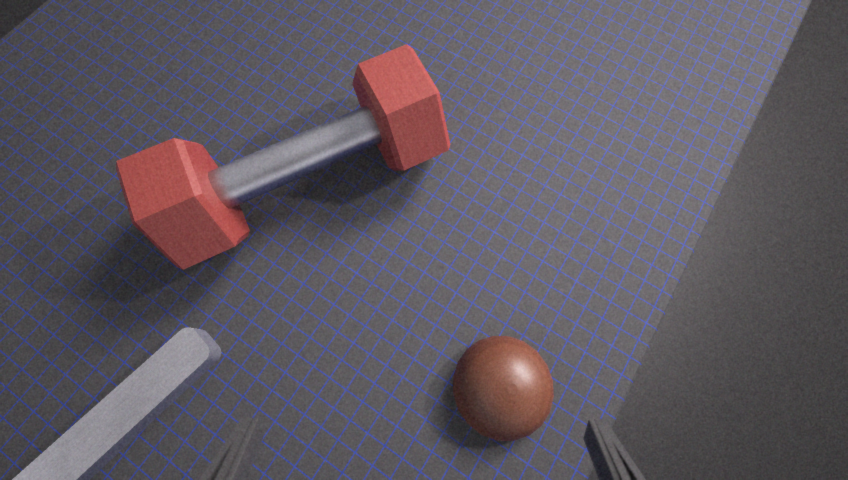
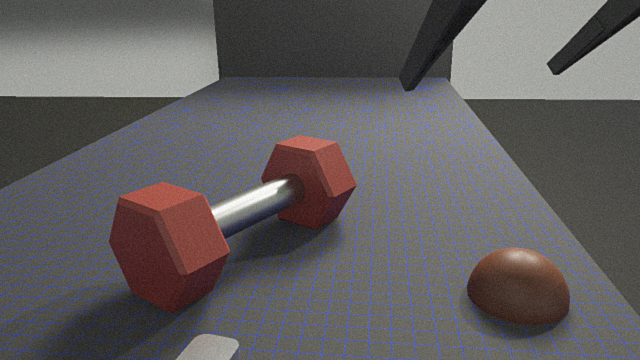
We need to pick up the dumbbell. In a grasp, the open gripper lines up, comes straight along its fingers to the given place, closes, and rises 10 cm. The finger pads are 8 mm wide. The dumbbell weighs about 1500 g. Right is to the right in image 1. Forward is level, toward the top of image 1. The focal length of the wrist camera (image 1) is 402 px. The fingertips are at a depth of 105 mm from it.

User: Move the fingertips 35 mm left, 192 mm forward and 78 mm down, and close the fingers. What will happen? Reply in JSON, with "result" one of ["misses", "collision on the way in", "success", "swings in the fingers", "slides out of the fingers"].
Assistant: {"result": "slides out of the fingers"}
